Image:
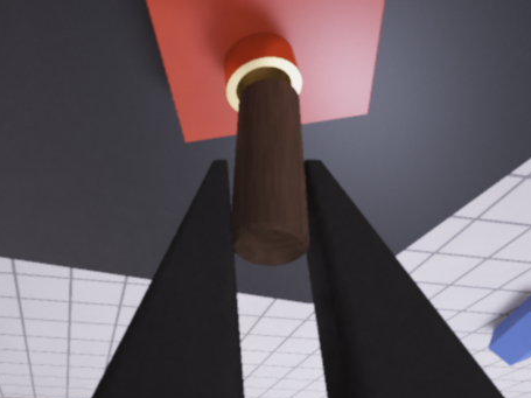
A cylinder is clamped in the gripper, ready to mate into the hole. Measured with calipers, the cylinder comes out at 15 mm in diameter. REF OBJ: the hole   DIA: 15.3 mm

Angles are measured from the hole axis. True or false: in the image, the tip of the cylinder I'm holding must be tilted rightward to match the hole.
False
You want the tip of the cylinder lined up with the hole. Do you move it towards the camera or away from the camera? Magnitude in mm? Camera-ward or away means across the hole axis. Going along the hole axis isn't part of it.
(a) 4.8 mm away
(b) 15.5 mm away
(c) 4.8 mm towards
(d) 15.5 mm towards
a
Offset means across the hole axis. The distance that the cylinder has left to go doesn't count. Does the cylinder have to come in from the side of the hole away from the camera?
No
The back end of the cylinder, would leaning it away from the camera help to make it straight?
Yes
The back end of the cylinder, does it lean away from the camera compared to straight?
No
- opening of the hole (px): [263, 89]
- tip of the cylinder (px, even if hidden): [268, 100]
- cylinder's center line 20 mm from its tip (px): [268, 158]
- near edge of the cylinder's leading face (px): [264, 79]
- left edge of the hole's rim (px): [236, 95]
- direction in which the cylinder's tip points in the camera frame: [0.14, -0.76, 0.63]
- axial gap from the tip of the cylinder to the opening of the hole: 10.4 mm
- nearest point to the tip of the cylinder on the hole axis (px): [269, 114]
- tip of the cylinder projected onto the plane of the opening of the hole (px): [263, 74]
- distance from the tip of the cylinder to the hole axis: 4.8 mm
